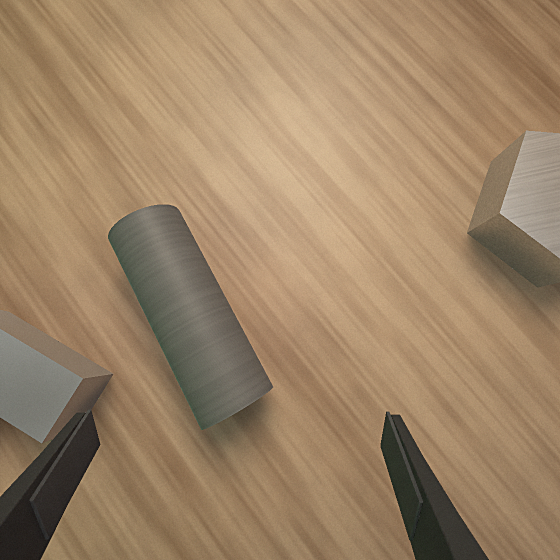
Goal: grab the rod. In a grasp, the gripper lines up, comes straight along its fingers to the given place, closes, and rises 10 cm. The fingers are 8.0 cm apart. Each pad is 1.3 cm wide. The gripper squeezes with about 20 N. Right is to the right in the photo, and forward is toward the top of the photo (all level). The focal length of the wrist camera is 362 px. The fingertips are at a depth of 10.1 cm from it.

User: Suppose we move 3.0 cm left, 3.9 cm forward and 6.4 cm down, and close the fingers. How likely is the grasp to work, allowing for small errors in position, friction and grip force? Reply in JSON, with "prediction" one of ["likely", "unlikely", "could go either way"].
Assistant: {"prediction": "likely"}

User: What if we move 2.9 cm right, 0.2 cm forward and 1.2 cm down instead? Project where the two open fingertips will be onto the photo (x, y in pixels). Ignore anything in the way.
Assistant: [210, 411] and [464, 413]

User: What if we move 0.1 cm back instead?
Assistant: [96, 431] and [383, 432]

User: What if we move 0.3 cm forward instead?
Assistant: [97, 416] and [382, 418]

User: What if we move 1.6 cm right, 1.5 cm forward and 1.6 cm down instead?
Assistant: [173, 368] and [415, 370]

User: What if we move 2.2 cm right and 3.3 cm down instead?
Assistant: [201, 407] and [417, 409]
